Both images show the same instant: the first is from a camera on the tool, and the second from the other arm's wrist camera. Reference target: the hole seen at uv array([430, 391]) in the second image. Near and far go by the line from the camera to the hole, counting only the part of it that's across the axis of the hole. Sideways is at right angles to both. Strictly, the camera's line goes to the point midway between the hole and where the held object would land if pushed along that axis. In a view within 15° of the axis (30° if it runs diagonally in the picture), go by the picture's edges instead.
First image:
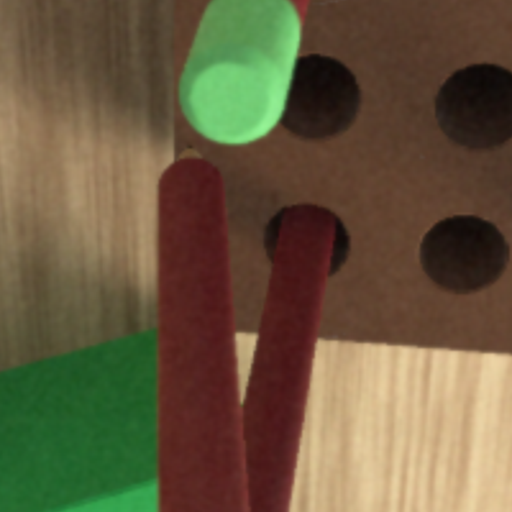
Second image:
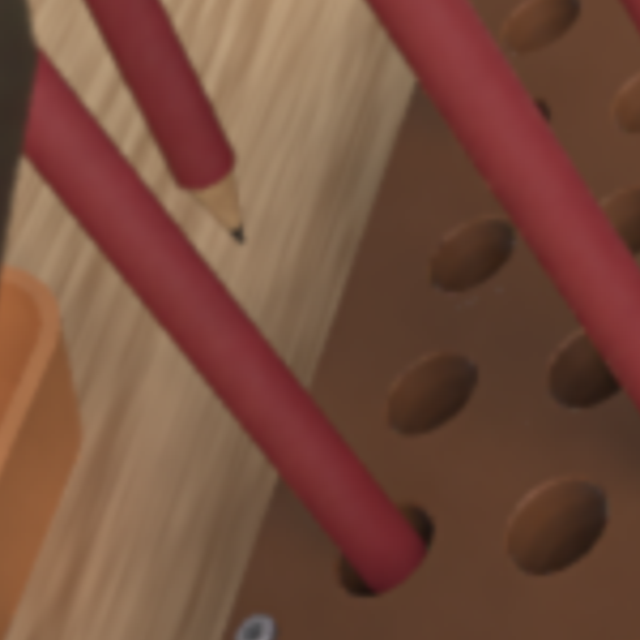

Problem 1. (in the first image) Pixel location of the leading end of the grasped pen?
(189, 147)
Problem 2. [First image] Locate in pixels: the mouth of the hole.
(314, 98)
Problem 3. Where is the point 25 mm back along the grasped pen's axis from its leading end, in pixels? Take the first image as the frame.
(193, 243)
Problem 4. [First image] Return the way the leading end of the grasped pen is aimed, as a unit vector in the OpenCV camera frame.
[0.03, -0.58, 0.81]
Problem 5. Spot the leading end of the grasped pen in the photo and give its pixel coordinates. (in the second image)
(241, 241)
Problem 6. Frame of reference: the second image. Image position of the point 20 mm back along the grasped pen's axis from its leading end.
(176, 108)
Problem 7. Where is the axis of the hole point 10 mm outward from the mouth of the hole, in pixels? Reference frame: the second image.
(388, 334)
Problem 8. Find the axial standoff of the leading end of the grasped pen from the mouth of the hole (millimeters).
24.5
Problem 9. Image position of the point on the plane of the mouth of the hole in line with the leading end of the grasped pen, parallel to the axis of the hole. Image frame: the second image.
(346, 380)
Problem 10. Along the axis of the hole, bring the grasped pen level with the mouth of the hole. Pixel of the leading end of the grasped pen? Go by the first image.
(216, 63)
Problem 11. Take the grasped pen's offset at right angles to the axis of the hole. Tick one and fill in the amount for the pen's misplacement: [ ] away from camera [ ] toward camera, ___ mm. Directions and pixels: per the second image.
Away from camera, 11.5 mm
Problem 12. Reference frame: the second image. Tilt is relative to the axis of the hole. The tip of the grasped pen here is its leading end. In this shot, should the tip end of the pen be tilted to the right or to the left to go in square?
It should be tilted to the right.
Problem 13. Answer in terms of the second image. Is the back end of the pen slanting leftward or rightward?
It slants rightward.
